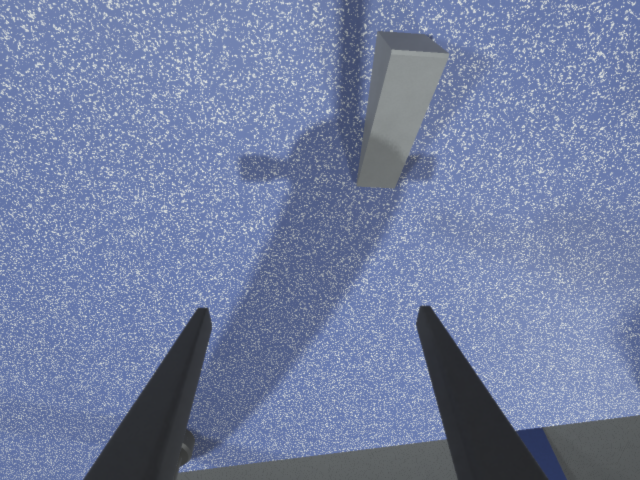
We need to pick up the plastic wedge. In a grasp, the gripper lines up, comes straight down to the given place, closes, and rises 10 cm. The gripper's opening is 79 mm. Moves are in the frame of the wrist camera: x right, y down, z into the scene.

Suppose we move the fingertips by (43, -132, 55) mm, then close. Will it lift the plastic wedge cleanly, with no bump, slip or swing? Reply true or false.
true
